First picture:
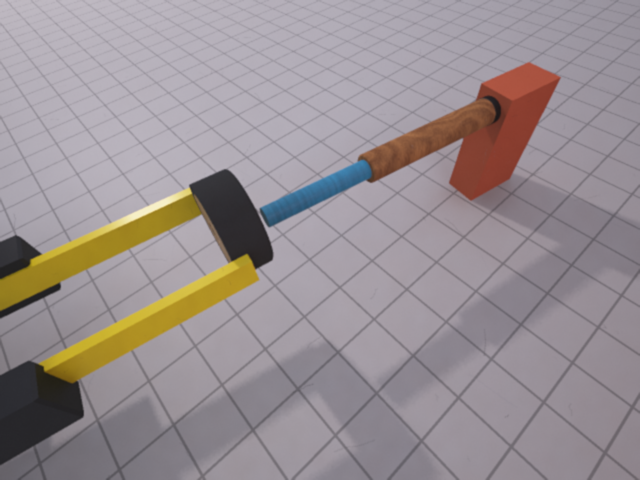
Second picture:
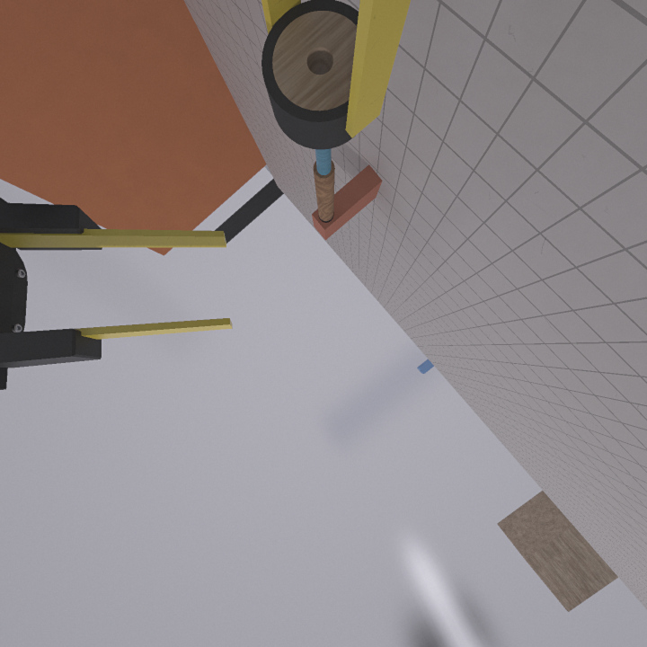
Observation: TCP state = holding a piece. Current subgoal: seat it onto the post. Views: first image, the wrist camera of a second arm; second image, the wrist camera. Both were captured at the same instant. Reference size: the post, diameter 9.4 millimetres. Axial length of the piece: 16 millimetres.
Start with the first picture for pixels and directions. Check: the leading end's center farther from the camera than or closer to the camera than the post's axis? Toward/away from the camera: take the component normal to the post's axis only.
farther
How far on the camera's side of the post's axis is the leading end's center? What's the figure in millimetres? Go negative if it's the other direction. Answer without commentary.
-0.8
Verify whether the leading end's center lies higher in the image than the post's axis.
yes
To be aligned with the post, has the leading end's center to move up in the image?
no
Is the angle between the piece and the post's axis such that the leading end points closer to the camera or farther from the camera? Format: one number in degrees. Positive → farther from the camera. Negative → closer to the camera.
1
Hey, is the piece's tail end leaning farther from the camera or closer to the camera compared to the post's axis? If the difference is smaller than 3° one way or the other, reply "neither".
neither
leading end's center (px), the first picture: (249, 215)
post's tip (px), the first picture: (264, 217)
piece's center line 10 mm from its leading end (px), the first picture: (227, 226)
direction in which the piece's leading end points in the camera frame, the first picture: [0.84, -0.46, 0.28]
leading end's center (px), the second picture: (322, 99)
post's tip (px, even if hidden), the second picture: (321, 100)
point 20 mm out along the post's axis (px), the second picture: (319, 55)
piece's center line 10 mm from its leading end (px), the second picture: (321, 77)
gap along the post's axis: 5.3 mm
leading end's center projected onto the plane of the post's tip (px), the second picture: (322, 109)
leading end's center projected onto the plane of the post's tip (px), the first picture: (260, 210)
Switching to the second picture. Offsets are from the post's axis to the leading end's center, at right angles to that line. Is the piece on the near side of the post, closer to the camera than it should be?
Yes
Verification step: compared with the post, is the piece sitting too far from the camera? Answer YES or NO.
NO
